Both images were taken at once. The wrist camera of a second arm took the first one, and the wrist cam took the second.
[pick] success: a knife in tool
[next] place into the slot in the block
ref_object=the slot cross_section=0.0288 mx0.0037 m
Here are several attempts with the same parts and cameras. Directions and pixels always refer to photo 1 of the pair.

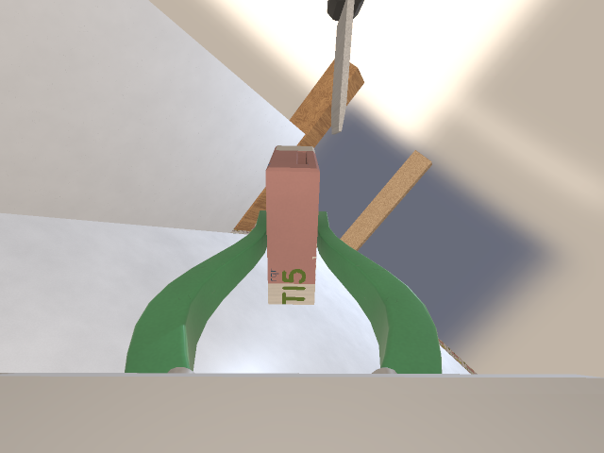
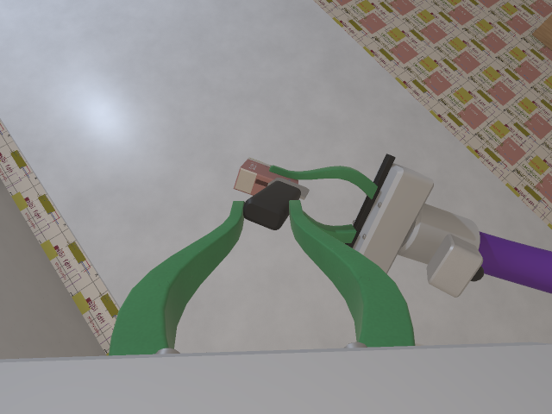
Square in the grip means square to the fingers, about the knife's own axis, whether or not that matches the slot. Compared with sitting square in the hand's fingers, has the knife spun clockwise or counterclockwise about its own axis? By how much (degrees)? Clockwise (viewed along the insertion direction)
clockwise, 20 deg
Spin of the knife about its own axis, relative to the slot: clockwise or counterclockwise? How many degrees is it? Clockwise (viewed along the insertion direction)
0 deg
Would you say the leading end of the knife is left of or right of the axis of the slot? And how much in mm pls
right, 13 mm
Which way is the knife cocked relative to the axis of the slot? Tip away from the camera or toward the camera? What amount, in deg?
toward, 10 deg
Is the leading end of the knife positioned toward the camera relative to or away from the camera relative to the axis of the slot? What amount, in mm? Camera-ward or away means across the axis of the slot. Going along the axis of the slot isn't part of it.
toward, 15 mm
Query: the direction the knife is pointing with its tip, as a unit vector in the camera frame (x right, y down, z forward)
[-0.06, 0.97, 0.22]

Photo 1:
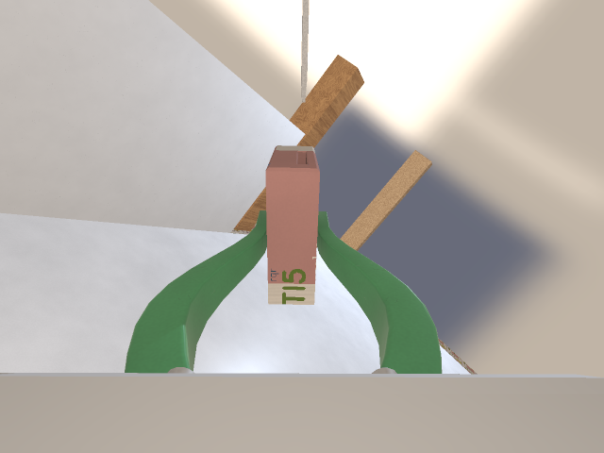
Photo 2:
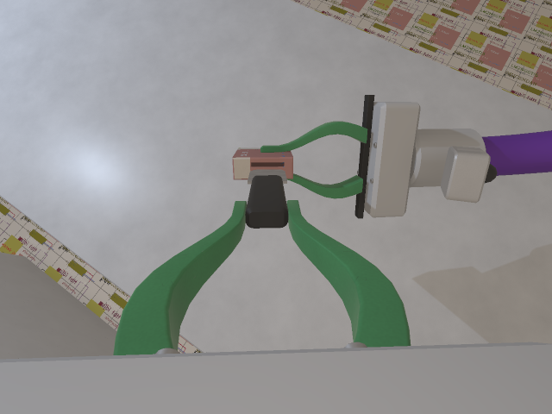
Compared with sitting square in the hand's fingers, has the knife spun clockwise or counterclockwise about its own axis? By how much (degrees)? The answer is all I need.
0 deg
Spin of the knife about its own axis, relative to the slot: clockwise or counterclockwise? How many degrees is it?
0 deg
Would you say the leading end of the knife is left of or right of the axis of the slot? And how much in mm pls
0 mm
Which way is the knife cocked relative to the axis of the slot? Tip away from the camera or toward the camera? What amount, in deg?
0 deg
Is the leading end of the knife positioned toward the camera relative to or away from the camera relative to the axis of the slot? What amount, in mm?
0 mm
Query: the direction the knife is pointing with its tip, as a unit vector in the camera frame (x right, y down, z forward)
[-0.03, 0.92, 0.38]

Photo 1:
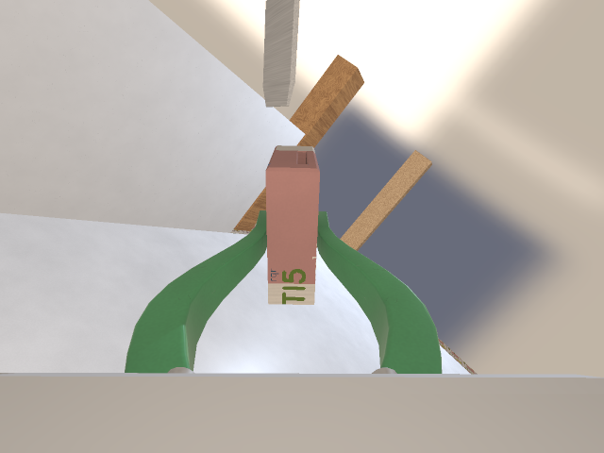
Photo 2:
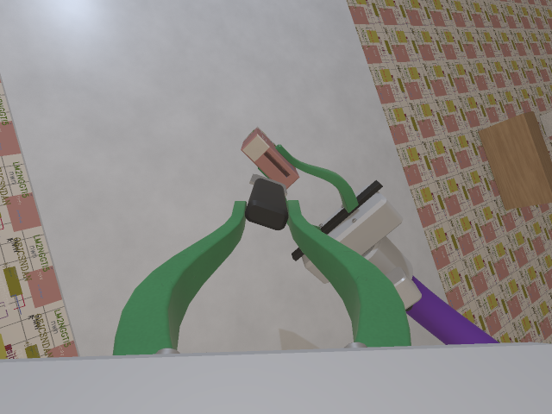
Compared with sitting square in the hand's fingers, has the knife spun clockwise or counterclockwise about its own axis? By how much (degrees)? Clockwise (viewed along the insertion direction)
clockwise, 20 deg
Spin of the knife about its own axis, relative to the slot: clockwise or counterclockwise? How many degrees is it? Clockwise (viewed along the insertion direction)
counterclockwise, 26 deg
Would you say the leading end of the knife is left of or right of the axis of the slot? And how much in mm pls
left, 11 mm
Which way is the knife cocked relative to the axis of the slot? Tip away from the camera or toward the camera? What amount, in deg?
toward, 6 deg
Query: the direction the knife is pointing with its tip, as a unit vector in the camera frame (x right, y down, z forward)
[-0.07, 0.96, 0.28]

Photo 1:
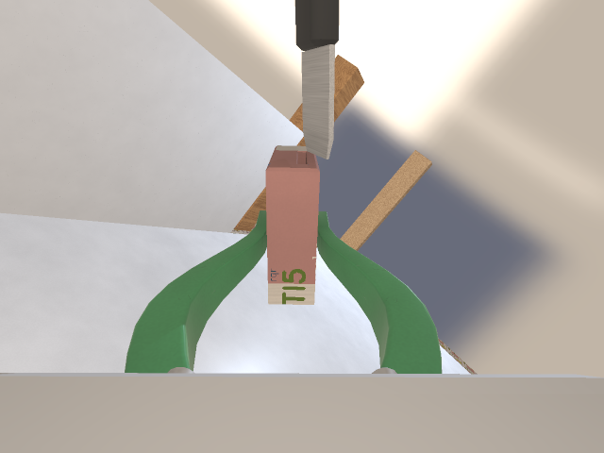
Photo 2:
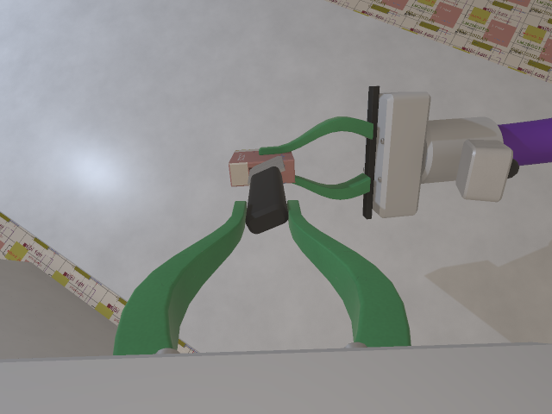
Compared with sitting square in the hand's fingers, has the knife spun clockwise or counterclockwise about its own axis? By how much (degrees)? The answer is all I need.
counterclockwise, 23 deg
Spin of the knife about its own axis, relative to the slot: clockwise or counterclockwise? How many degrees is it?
counterclockwise, 20 deg
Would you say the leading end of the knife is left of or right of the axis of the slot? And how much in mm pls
right, 6 mm
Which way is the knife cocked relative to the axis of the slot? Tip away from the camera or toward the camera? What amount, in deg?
0 deg
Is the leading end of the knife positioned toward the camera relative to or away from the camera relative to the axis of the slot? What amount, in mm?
0 mm
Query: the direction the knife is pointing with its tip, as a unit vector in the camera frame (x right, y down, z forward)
[0.02, 0.92, 0.39]
